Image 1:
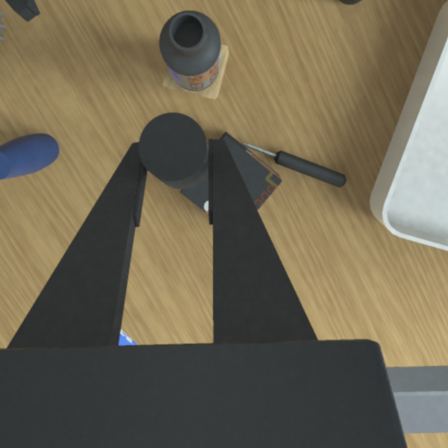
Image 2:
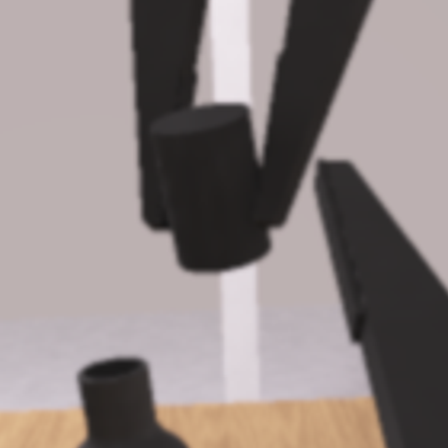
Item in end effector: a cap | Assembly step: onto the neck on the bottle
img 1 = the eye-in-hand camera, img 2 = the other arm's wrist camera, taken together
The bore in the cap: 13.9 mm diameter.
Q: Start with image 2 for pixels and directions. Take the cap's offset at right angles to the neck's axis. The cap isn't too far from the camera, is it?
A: Yes, it is.
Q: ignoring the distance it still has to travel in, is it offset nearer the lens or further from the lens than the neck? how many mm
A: further from the lens, 35.1 mm
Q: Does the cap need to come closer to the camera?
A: Yes.
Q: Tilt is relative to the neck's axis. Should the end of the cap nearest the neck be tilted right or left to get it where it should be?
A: left
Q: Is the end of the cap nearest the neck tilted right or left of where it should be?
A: right
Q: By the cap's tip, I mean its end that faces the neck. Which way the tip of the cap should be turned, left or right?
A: It should be turned to the left.
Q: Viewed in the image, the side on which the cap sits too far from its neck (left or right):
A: Right
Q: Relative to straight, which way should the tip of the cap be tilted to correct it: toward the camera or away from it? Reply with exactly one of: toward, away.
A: toward
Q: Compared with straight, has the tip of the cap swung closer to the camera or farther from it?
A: farther
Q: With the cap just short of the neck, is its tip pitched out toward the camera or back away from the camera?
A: Back away from the camera
